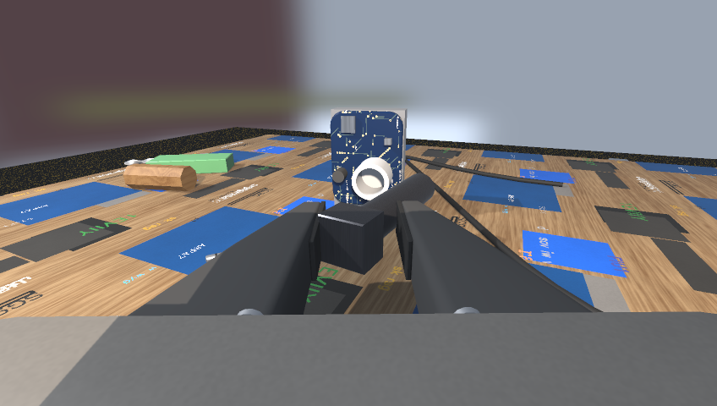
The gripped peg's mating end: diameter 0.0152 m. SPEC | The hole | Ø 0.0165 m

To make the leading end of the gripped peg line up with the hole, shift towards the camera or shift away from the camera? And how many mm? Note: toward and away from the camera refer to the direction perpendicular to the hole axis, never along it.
away, 12.0 mm

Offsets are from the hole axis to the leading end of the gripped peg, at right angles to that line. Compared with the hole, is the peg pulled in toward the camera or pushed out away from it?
Pulled in

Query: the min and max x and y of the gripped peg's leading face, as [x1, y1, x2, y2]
[411, 176, 432, 196]

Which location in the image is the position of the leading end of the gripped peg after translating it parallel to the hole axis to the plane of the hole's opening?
(422, 180)

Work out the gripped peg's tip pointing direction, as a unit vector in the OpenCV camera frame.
[0.51, -0.29, 0.81]

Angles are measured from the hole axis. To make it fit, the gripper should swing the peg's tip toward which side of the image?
Left

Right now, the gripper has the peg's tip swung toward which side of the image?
Right

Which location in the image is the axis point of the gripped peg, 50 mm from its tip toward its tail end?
(376, 218)

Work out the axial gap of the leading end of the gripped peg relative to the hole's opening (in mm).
9.9 mm

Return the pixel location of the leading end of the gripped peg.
(421, 186)

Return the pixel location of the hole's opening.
(370, 182)
